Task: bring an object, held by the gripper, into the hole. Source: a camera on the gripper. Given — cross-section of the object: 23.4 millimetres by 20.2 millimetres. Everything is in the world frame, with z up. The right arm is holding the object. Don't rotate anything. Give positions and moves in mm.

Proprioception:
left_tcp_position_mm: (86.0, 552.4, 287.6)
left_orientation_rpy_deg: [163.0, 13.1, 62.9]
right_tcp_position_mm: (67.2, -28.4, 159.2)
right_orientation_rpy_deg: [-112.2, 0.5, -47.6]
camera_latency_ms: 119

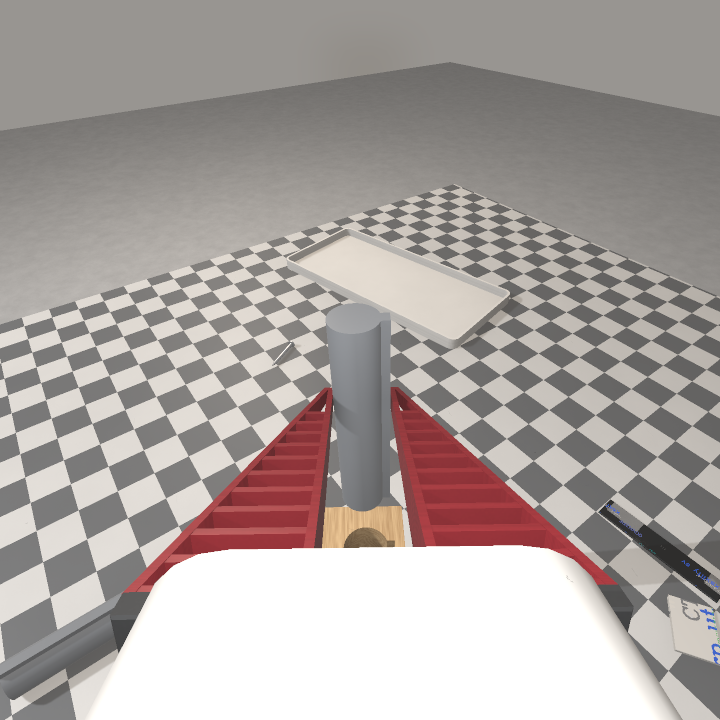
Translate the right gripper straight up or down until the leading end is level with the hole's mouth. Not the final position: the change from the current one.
(0.0, 0.0, -25.0)

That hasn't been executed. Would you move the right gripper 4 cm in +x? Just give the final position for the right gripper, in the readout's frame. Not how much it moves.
(107.2, -28.4, 159.2)
